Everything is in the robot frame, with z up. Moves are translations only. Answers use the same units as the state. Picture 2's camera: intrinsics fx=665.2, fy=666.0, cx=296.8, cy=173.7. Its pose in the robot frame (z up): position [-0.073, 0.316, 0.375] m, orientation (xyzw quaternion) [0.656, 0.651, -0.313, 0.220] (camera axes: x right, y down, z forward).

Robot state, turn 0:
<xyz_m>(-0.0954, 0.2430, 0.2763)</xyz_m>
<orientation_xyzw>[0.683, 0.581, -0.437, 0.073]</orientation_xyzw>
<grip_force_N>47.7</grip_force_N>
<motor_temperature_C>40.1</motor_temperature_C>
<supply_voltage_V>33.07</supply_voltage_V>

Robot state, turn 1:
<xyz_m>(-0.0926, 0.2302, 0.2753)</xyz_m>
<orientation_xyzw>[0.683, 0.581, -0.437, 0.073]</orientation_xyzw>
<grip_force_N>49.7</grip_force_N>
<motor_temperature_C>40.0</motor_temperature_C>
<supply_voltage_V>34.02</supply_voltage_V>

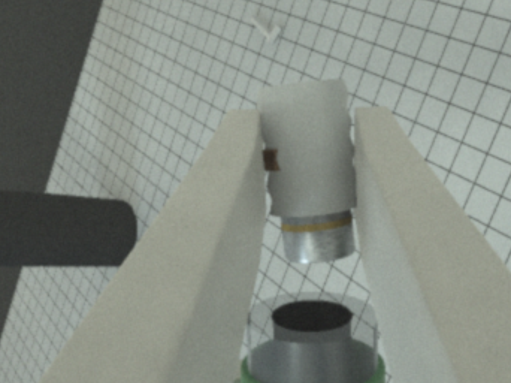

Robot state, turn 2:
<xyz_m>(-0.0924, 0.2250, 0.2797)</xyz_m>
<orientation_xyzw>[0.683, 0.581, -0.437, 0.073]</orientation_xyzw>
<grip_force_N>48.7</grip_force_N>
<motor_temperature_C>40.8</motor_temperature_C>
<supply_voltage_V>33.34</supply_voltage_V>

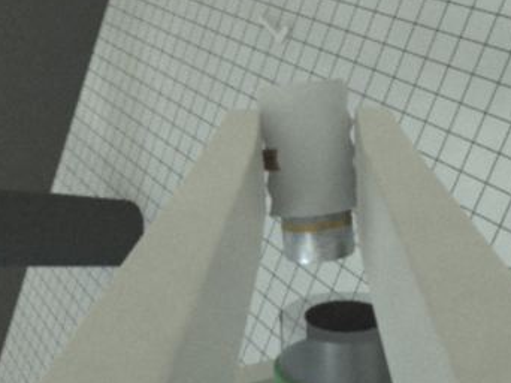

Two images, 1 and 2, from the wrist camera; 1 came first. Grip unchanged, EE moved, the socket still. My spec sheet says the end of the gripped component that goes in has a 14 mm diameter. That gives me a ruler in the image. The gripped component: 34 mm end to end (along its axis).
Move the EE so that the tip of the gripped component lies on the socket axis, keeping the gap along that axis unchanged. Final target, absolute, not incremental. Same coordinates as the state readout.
(-0.0931, 0.2277, 0.2755)
